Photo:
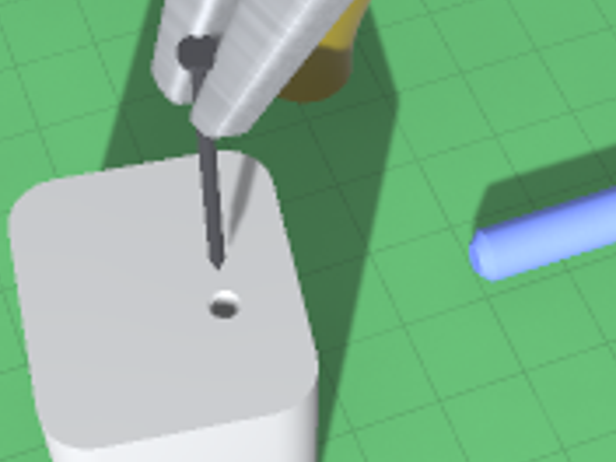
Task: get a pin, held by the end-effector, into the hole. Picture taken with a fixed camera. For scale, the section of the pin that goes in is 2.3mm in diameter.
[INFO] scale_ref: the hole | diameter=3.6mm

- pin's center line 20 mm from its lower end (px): [210, 189]
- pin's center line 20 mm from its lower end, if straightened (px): [210, 189]
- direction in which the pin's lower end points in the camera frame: [-0.01, 0.49, 0.87]
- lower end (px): [218, 270]
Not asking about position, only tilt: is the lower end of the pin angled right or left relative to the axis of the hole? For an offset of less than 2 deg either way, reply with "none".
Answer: none
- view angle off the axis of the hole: 31 deg
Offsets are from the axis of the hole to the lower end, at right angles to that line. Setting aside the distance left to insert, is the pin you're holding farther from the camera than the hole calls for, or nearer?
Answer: Farther
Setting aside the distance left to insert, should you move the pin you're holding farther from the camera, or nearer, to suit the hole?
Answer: Nearer
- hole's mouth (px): [224, 304]
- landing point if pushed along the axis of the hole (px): [219, 282]
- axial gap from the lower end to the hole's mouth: 3 mm
